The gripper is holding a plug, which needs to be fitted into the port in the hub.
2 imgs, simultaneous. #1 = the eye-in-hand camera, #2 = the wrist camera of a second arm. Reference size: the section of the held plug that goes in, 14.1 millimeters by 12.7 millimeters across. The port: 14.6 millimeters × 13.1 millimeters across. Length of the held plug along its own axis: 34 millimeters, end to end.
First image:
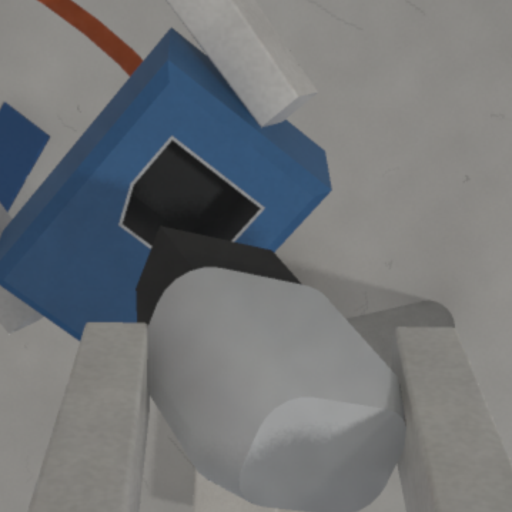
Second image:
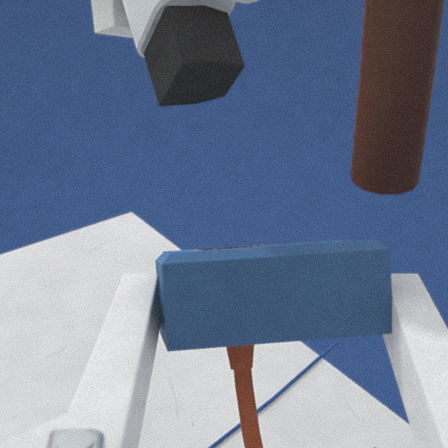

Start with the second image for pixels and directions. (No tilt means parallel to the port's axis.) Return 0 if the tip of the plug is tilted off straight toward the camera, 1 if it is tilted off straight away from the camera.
0

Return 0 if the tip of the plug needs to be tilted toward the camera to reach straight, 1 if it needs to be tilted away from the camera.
1

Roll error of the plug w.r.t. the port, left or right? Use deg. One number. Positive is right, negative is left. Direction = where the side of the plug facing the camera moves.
18

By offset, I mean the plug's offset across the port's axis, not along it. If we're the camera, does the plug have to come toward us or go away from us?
away from us

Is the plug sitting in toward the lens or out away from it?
in

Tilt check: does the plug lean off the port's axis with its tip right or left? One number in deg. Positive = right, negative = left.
13

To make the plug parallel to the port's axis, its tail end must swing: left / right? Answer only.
Right

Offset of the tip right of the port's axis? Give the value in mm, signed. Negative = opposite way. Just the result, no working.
-3.6

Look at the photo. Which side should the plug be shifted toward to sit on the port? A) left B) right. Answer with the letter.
B
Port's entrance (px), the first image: (184, 211)
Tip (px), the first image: (195, 288)
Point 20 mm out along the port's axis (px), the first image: (180, 278)
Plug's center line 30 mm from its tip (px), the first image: (307, 435)
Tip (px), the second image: (203, 84)
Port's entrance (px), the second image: (234, 247)
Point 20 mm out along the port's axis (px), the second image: (227, 136)
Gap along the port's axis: 29.3 mm
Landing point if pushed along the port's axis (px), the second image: (214, 249)
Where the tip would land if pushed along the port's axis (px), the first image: (199, 187)

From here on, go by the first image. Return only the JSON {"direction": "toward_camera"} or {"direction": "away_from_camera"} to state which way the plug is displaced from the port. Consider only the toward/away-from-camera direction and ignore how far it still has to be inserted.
{"direction": "toward_camera"}
